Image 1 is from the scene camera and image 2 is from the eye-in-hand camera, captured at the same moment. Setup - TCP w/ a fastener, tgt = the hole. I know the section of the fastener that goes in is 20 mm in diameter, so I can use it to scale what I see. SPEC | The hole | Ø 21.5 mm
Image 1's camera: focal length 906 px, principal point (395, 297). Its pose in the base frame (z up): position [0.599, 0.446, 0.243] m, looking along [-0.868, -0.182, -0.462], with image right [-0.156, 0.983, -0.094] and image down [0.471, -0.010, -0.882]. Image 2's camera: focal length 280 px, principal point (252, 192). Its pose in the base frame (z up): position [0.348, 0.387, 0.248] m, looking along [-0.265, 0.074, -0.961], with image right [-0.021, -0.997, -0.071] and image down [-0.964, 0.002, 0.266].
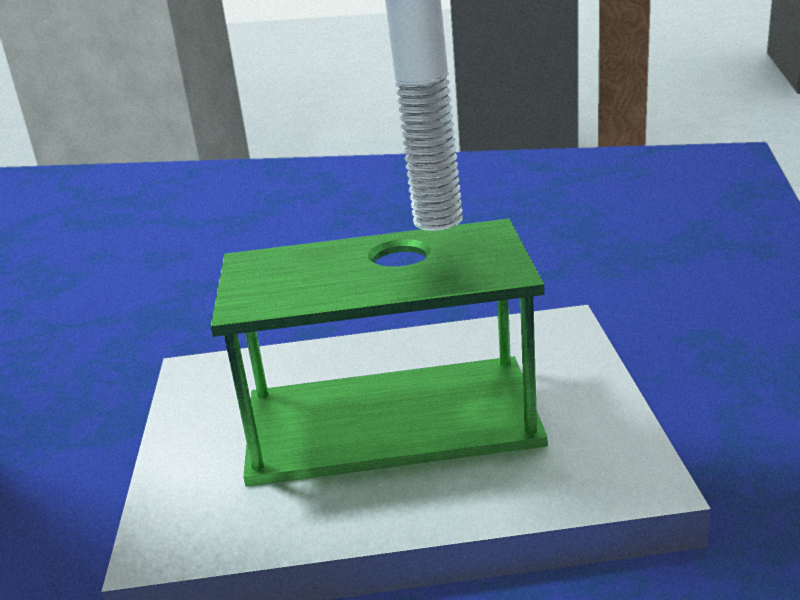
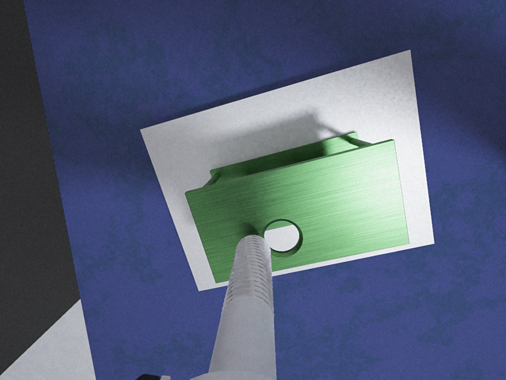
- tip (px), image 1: (438, 220)
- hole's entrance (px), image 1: (399, 252)
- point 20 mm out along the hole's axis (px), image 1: (394, 206)
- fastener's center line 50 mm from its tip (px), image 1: (424, 96)
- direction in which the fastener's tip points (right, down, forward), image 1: [0.13, 0.87, 0.48]
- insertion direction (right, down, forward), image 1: [0.09, 0.88, 0.46]
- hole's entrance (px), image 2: (281, 238)
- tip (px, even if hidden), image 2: (253, 250)
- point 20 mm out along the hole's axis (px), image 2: (282, 254)
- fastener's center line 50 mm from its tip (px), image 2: (248, 306)
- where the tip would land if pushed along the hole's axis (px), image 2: (254, 240)
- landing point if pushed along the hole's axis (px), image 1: (440, 250)
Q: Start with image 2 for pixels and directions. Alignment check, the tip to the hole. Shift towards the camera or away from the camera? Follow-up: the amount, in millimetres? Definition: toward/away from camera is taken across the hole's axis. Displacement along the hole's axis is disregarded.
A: towards, 2 mm
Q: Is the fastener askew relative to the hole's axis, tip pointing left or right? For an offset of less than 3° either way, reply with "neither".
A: neither
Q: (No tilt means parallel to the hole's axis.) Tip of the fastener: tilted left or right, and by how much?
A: Left by 2°
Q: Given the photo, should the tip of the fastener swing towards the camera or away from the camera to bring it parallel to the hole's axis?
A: towards
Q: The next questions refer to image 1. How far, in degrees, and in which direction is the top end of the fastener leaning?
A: 2° to the left
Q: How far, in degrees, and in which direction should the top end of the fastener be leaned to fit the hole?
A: 2° to the right
